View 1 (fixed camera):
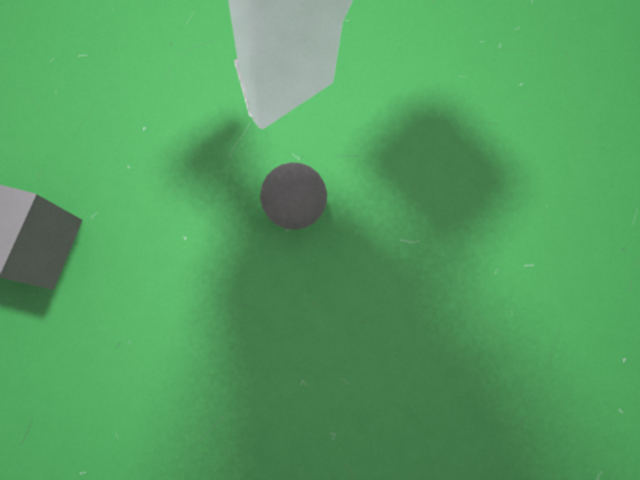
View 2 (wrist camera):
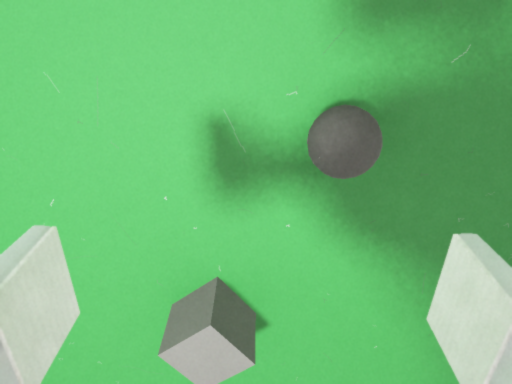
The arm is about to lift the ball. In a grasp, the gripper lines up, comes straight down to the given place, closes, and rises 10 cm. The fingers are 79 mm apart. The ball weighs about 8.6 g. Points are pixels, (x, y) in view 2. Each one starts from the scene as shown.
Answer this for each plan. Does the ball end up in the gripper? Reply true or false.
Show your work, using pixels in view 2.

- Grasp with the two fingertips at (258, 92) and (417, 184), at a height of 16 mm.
Way in: clear.
The fingers overlap it by 14 mm from their tips.
Width at the pads: 29 mm
Once gripped, the pads press on it about 10° from head-on.
Weight: about 8.6 g
Center of mass: (343, 142), 0 mm horizontally from the middle of where it's gripped
The pads can hold that.
Answer: true

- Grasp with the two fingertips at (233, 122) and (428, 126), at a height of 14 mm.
Way in: clear.
The fingers overlap it by 16 mm from their tips.
Width at the pads: 29 mm
Once gripped, the pads press on it head-on.
Weight: about 8.6 g
Center of mass: (343, 142), 5 mm horizontally from the middle of where it's gripped
The pads can hold that.
Answer: true

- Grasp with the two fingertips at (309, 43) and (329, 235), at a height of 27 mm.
Way in: clear.
The fingers overlap it by 4 mm from their tips.
They meet a corner or a slope.
That's too steep for friction to hold.
Answer: false

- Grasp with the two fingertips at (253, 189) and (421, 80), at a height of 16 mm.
Way in: clear.
The fingers overlap it by 14 mm from their tips.
Width at the pads: 29 mm
Once gripped, the pads press on it about 10° from head-on.
Weight: about 8.6 g
Center of mass: (343, 142), 4 mm horizontally from the middle of where it's gripped
The pads can hold that.
Answer: true
